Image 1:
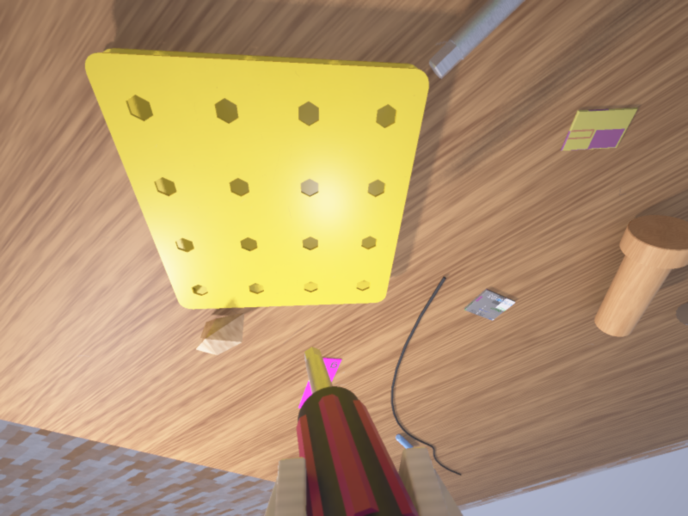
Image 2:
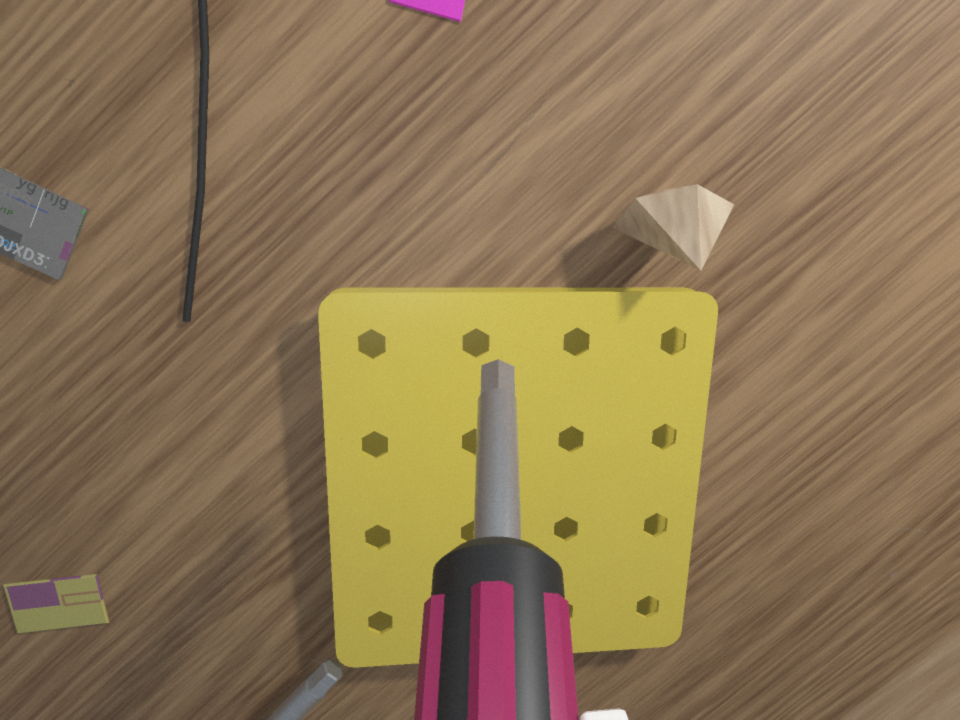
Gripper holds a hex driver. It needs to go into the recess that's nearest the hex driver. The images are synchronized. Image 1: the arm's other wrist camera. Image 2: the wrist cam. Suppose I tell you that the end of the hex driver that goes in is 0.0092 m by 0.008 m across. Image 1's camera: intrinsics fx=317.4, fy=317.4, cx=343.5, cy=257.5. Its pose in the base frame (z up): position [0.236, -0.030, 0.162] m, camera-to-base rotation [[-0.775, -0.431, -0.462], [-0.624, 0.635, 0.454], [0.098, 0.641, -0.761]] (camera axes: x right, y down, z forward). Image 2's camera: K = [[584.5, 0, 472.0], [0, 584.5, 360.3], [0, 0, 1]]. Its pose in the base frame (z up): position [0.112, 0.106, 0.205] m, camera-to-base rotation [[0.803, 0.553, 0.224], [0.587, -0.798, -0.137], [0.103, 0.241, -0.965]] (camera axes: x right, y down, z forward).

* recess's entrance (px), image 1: (310, 287)
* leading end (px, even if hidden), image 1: (312, 354)
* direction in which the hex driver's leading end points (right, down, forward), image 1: [-0.22, -0.14, 0.96]
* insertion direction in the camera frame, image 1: [-0.10, -0.64, 0.76]
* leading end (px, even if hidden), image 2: (497, 370)
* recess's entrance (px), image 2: (475, 343)
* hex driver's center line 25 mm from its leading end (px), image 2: (497, 454)
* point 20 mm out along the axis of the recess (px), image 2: (483, 357)
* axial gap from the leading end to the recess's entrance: 46.3 mm
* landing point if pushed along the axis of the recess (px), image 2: (476, 333)
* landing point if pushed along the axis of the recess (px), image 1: (310, 290)

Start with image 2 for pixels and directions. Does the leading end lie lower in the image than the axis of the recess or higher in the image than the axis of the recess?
higher

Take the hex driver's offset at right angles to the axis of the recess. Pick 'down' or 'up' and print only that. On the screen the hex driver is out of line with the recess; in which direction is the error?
up

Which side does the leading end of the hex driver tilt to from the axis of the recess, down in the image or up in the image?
up
